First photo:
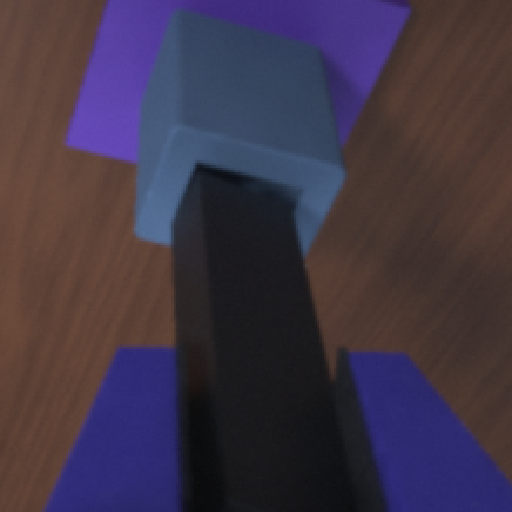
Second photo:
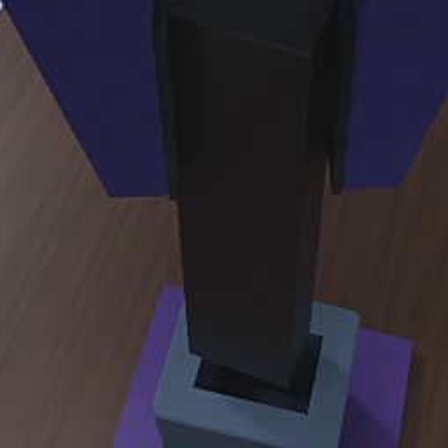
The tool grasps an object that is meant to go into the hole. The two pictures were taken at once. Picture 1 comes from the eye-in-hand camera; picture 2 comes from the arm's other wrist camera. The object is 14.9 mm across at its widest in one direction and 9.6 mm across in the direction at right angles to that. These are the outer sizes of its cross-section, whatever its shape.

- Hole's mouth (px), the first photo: (237, 205)
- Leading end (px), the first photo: (231, 214)
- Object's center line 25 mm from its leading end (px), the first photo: (243, 312)
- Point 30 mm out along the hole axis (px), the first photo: (247, 347)
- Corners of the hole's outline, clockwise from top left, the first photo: (196, 161), (305, 189), (276, 247), (172, 221)
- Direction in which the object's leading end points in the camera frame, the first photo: [0.03, -0.52, 0.85]
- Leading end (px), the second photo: (250, 341)
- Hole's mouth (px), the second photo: (259, 361)
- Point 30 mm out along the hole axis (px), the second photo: (259, 279)
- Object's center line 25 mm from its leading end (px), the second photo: (251, 243)
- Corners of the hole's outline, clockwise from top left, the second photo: (214, 311), (323, 336), (307, 414), (193, 387)
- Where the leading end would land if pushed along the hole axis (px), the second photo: (250, 351)
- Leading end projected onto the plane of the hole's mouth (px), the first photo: (230, 197)
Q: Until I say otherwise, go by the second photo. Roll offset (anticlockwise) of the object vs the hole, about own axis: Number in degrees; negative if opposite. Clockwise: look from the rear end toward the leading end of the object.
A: -7
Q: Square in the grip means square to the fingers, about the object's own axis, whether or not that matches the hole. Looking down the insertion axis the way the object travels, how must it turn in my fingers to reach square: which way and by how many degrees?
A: Counterclockwise, 23 degrees
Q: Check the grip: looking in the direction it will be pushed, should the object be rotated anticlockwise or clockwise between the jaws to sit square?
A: It should be rotated anticlockwise between the jaws.
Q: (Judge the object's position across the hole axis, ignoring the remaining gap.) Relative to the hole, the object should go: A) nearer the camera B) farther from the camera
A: A
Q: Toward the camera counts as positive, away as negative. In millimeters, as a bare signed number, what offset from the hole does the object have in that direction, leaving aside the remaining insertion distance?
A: -1
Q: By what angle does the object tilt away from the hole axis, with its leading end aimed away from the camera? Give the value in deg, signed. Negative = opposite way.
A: -9
